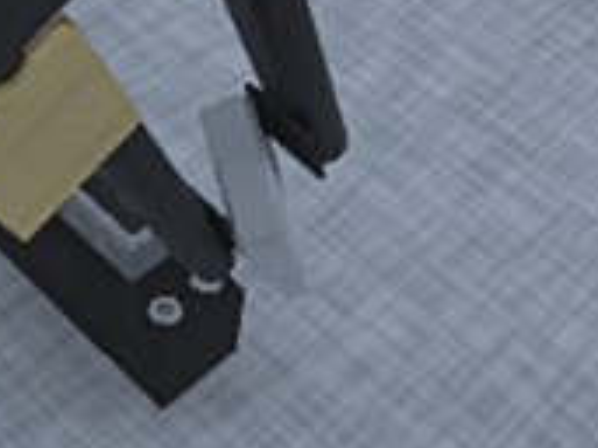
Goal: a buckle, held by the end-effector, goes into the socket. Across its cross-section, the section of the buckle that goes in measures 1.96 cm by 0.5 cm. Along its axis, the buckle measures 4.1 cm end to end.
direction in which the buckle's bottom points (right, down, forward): [0.20, 0.25, 0.95]
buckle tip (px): (287, 248)
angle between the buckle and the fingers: 0°
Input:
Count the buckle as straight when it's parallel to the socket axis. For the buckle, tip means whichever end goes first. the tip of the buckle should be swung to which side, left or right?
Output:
left
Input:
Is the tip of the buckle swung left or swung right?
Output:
It's swung right.
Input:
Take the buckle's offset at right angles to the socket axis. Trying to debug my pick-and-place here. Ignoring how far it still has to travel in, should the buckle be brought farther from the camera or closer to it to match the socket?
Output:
Farther
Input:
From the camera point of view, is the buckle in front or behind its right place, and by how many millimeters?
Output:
In front, 13.9 mm
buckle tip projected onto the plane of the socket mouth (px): (283, 270)
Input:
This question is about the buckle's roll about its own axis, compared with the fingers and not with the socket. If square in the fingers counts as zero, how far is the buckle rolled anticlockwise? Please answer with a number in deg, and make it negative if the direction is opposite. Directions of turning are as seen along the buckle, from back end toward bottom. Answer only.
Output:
-31
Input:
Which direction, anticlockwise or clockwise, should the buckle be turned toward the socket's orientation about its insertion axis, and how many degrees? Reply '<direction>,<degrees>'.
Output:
anticlockwise,31
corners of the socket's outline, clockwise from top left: (58, 169), (82, 152), (156, 219), (132, 237)
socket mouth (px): (107, 194)
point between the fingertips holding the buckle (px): (258, 193)
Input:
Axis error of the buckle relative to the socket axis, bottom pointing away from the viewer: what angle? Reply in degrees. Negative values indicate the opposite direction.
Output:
19
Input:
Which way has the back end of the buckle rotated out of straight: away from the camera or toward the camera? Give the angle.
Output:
Toward the camera, 19°
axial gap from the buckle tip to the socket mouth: 6.8 mm
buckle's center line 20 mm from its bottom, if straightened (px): (300, 178)
